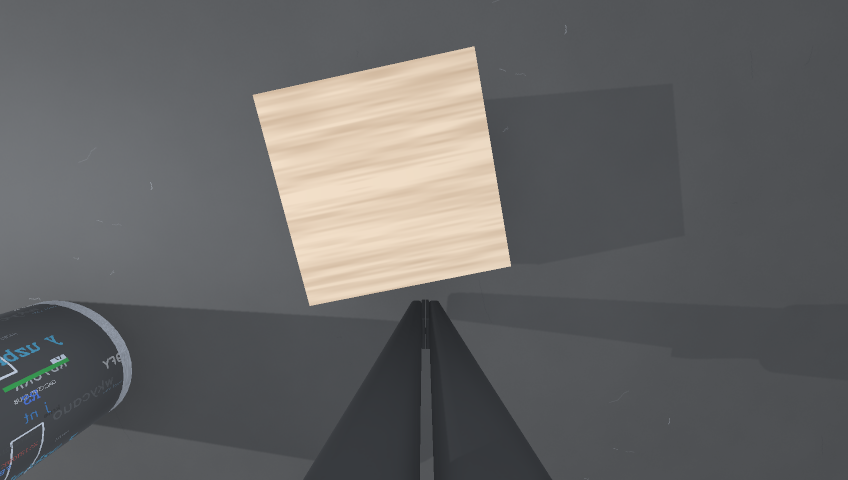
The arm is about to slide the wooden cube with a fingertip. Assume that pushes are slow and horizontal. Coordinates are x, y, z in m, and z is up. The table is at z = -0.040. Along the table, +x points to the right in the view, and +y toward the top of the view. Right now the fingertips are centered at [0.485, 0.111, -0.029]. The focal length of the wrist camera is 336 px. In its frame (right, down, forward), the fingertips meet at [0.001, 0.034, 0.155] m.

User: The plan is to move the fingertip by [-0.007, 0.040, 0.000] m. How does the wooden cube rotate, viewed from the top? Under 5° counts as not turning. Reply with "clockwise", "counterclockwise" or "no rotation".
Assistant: no rotation
